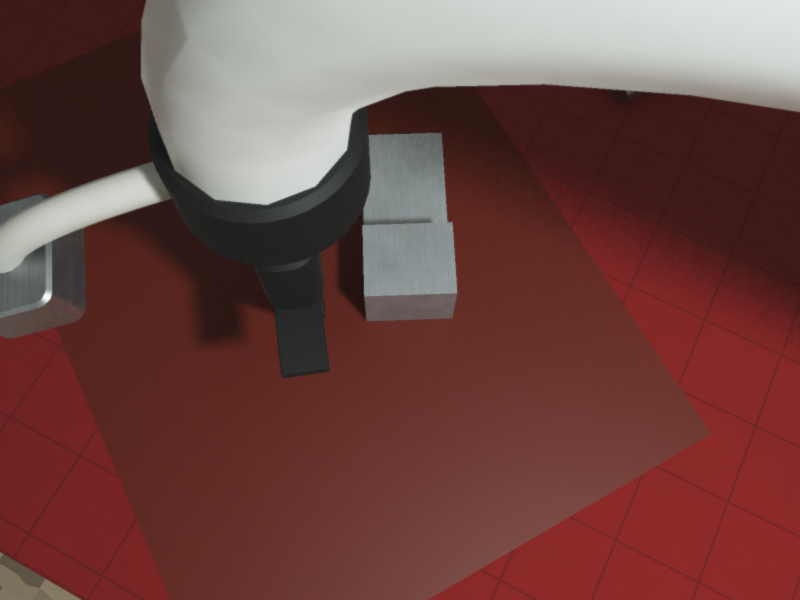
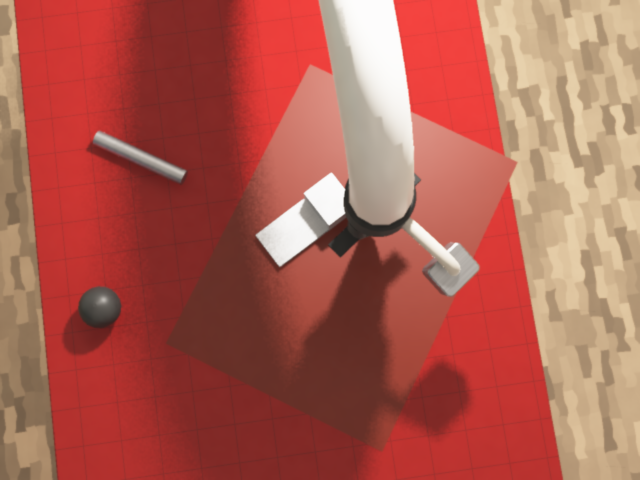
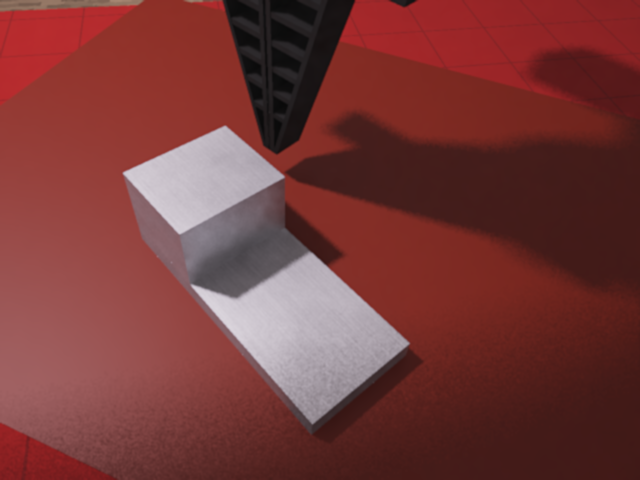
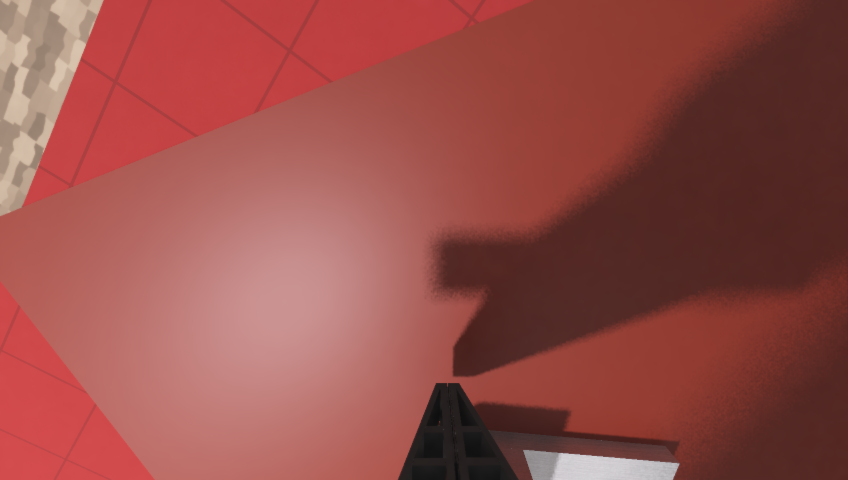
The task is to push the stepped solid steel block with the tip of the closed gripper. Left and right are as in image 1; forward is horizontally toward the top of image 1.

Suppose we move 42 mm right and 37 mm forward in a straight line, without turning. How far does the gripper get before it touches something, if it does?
About 27 mm
